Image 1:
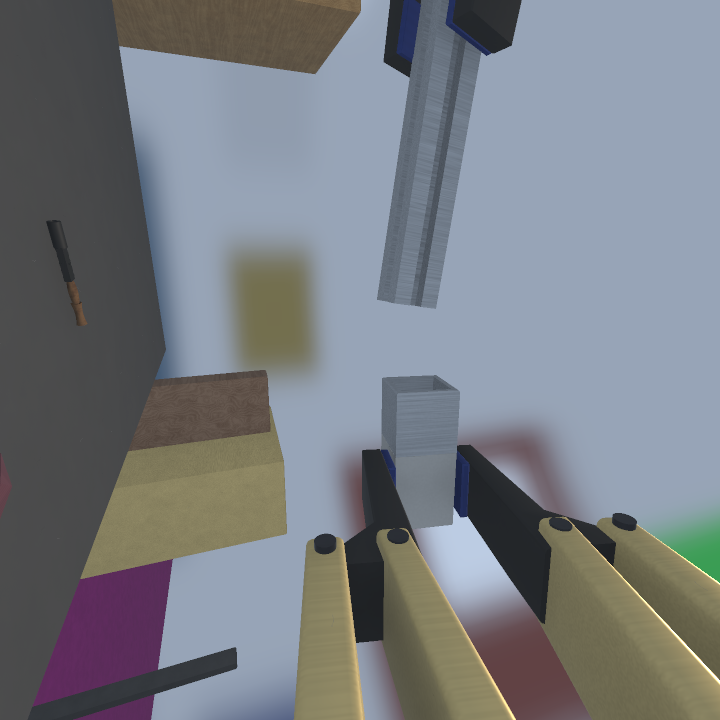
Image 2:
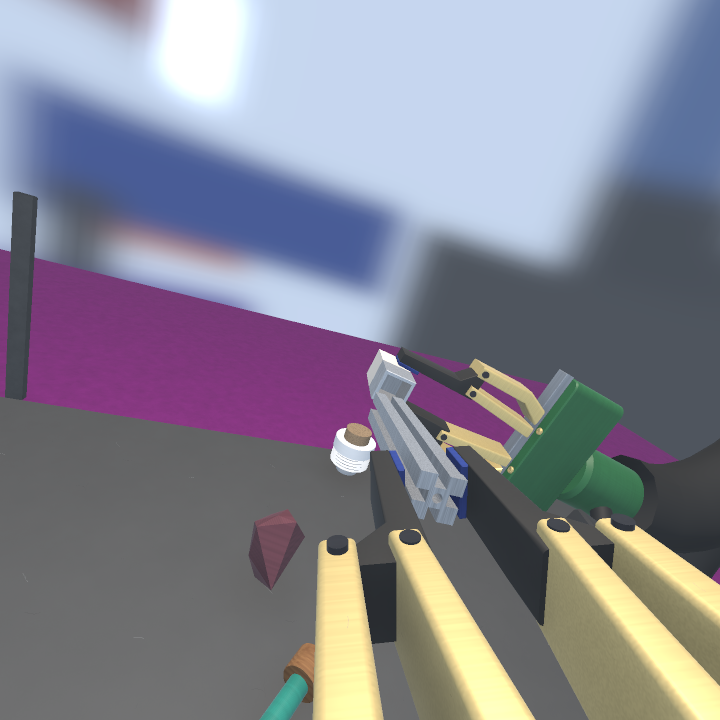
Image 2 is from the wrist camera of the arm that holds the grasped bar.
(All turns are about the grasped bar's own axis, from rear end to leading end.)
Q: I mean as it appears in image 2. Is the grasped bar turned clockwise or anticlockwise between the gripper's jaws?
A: clockwise

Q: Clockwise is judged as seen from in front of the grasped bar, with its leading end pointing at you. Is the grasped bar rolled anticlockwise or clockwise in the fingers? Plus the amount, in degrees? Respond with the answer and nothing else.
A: 17 deg anticlockwise

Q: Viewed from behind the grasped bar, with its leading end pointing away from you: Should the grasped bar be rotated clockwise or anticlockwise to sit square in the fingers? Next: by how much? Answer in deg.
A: 17 deg anticlockwise
